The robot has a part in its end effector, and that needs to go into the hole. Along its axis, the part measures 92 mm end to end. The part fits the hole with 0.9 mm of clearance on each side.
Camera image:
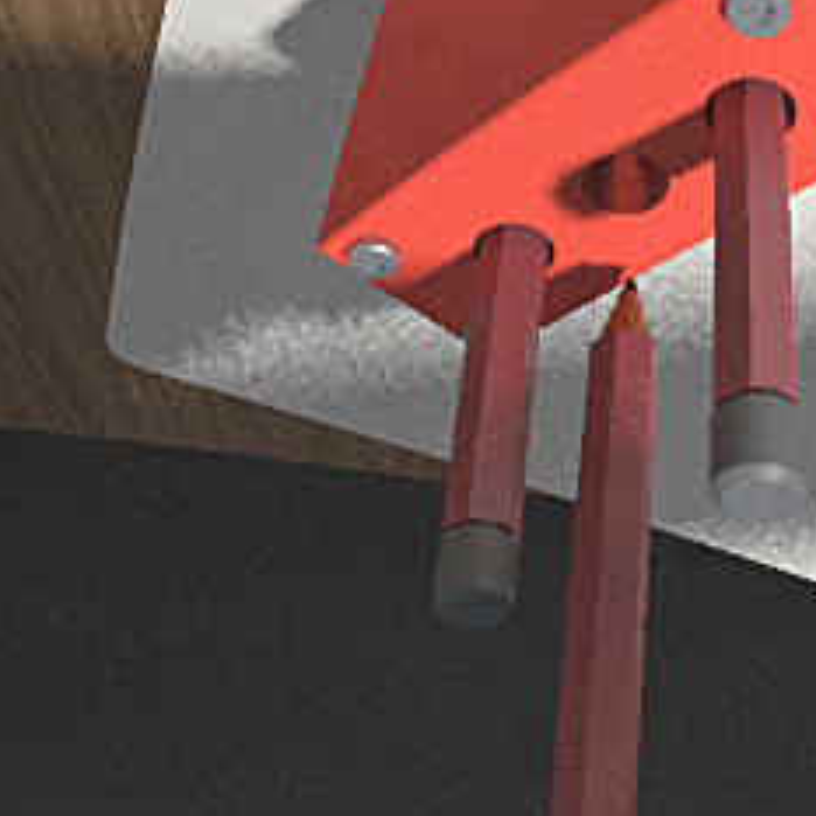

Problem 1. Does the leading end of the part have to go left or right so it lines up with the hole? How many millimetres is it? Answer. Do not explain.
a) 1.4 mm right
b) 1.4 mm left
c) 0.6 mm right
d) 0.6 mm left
b
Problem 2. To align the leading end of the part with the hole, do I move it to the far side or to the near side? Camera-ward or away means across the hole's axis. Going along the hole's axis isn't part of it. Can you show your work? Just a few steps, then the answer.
Leading end at (630, 279), hole at (624, 184)
Gap along the axis ≈ 2.9 mm
Pushed straight in, it lands at (631, 262)
Its miss has a component of 77.3 px to the far side
Scale that way ≈ 5.65 px/mm
Offset = 77.3 / 5.65 = 13.7 mm
Answer: near side
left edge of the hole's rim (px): (580, 182)
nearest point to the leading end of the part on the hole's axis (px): (623, 201)
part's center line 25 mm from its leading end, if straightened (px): (622, 444)
